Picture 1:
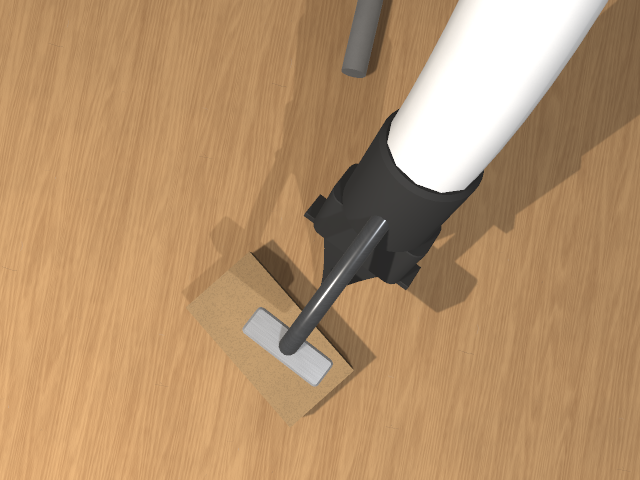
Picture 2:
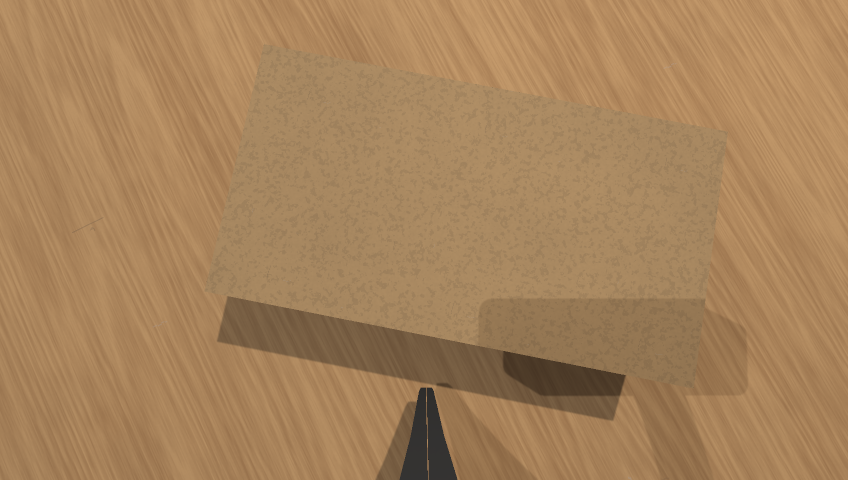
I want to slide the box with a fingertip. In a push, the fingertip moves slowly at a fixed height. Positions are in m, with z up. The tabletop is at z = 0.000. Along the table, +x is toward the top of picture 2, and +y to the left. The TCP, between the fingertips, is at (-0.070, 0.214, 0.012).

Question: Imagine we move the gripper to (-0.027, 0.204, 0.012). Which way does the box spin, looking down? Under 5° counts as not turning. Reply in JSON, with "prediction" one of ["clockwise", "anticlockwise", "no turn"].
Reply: {"prediction": "no turn"}

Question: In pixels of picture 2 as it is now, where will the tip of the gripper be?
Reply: (457, 258)

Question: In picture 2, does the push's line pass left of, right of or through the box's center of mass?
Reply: Through it

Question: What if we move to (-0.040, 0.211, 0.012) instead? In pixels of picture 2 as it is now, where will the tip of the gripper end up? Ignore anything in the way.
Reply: (438, 298)
